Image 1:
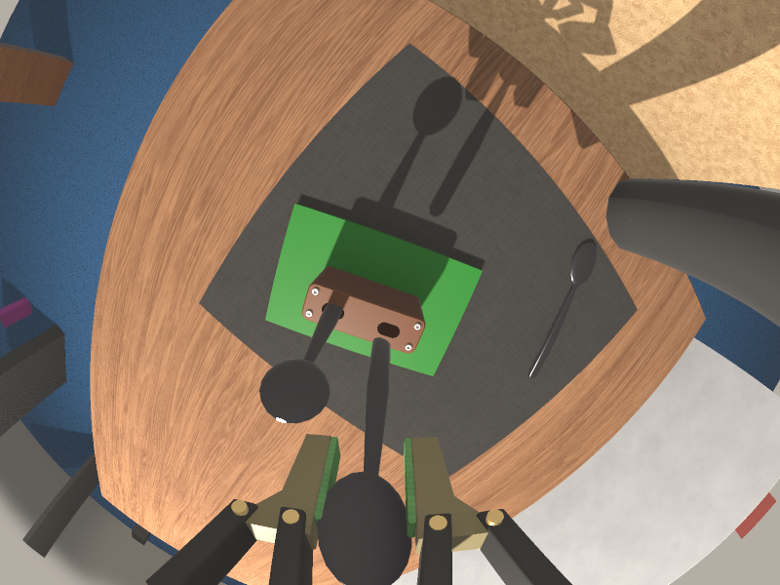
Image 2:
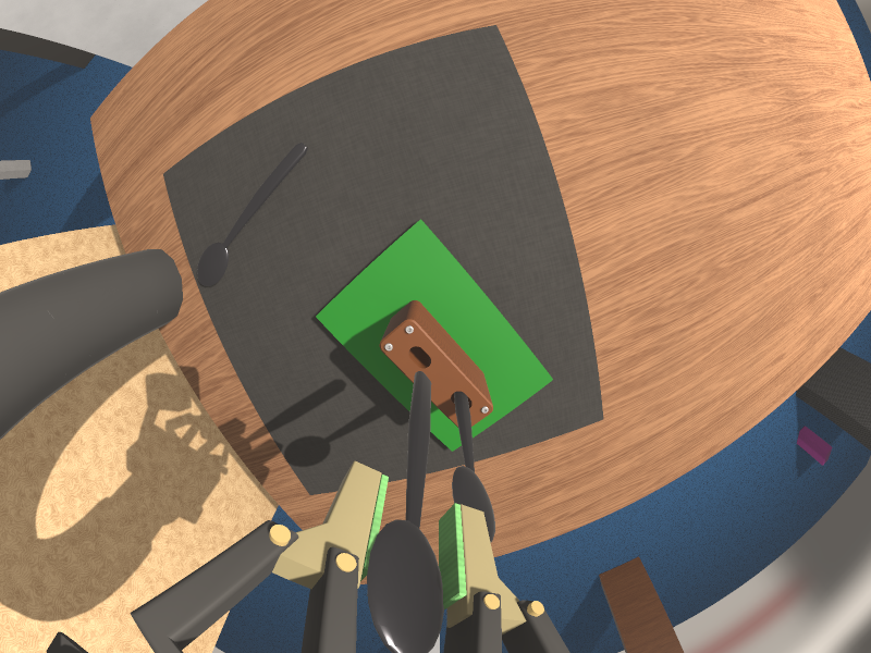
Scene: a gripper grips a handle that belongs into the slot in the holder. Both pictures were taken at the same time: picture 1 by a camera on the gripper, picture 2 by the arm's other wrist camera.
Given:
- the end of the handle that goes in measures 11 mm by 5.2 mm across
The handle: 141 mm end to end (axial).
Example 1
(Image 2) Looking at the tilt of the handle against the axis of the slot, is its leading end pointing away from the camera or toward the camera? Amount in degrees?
0°
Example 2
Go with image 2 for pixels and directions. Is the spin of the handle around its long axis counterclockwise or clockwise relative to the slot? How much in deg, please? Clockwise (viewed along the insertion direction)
Clockwise, 3°
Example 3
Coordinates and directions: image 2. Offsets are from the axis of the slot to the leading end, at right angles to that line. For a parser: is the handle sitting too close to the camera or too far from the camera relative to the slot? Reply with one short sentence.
It is too far from the camera.
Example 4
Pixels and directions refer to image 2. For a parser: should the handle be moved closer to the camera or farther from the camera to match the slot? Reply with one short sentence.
It should be moved closer to the camera.
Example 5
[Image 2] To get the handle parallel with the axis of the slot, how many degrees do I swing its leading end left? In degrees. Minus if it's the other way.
0
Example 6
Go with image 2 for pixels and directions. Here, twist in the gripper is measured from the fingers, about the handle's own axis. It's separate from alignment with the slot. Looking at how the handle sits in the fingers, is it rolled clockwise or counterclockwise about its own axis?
Clockwise
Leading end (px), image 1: (381, 340)
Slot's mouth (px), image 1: (388, 330)
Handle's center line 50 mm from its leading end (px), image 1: (377, 388)
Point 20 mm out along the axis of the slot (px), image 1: (388, 344)
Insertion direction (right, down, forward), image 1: [0.01, -0.30, 0.95]
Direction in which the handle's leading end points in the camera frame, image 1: [0.01, -0.30, 0.95]
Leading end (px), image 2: (423, 376)
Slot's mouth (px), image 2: (419, 357)
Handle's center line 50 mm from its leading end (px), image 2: (419, 430)
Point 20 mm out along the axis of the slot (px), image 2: (418, 372)
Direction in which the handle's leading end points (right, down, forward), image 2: [0.00, -0.31, 0.95]
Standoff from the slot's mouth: 18.2 mm
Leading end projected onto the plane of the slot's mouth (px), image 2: (424, 362)
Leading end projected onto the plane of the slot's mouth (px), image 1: (382, 328)
